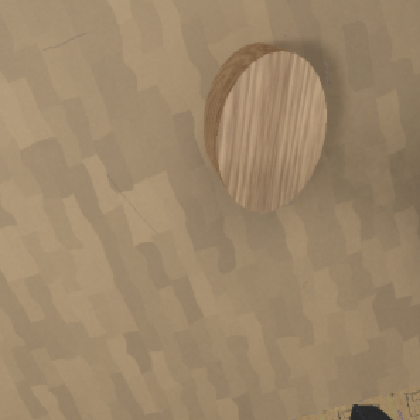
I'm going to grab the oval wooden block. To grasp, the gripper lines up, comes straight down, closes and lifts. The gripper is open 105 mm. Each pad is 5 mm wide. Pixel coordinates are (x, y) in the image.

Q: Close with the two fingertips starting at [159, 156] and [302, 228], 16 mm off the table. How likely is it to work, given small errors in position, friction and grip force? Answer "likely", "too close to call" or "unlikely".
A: unlikely
